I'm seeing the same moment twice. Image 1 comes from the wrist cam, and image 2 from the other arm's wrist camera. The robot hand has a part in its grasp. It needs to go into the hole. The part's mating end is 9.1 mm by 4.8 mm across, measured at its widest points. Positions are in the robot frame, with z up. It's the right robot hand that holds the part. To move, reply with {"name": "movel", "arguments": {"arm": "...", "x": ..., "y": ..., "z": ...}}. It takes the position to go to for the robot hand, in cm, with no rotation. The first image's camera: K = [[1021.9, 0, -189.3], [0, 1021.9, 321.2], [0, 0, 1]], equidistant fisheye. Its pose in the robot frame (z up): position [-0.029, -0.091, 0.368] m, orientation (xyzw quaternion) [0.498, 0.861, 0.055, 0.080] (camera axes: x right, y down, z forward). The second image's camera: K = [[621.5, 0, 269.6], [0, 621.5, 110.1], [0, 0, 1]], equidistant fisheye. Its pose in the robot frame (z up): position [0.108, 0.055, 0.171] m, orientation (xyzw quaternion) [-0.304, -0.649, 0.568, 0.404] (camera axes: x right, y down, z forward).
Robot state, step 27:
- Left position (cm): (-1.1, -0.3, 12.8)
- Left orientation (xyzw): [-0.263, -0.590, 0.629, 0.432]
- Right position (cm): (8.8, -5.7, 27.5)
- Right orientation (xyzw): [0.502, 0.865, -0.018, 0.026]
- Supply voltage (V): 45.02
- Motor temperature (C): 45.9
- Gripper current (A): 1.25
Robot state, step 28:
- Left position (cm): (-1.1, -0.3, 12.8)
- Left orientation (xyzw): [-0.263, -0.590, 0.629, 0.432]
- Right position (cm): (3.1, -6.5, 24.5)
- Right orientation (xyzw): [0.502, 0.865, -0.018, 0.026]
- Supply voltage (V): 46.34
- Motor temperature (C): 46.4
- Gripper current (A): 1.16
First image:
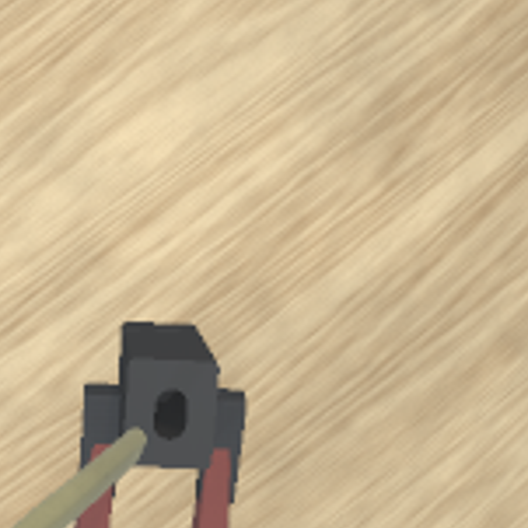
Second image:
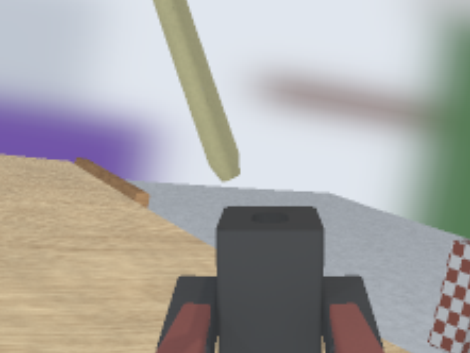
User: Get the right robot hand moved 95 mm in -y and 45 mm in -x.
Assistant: {"name": "movel", "arguments": {"arm": "right", "x": -1.4, "y": -16.0, "z": 24.5}}
